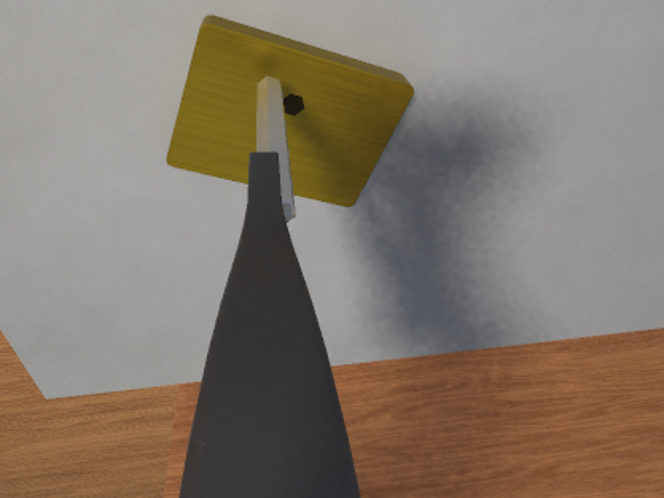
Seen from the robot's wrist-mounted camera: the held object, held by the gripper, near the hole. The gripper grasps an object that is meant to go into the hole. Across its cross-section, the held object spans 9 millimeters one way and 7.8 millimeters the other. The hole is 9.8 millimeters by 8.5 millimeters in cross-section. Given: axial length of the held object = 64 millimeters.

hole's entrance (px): (292, 104)
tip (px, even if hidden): (269, 87)
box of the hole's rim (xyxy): [280, 93, 304, 115]
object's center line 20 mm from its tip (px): (271, 114)
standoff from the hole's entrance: 10.5 mm
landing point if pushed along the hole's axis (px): (268, 75)
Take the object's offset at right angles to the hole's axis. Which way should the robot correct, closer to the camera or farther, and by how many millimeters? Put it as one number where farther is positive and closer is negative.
+13.5 mm
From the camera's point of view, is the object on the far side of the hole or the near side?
The near side
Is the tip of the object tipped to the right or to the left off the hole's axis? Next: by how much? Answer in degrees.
1° right
